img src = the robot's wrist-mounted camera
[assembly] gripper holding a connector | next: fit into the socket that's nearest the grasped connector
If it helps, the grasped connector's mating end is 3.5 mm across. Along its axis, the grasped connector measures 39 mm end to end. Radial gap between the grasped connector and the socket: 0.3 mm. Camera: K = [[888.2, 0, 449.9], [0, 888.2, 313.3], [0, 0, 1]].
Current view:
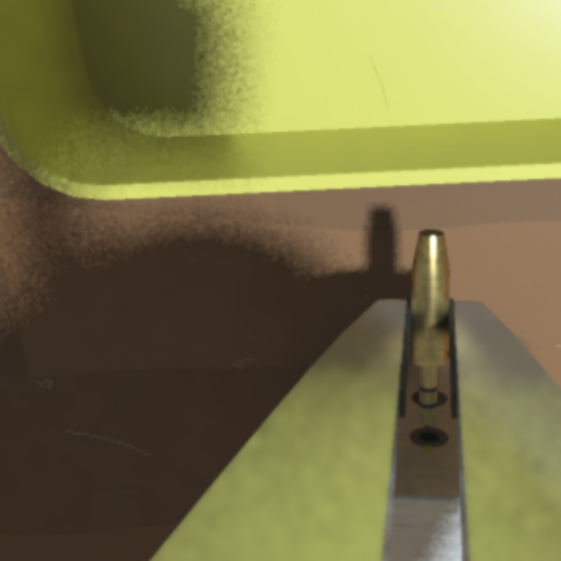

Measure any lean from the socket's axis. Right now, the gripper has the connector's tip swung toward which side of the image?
Right
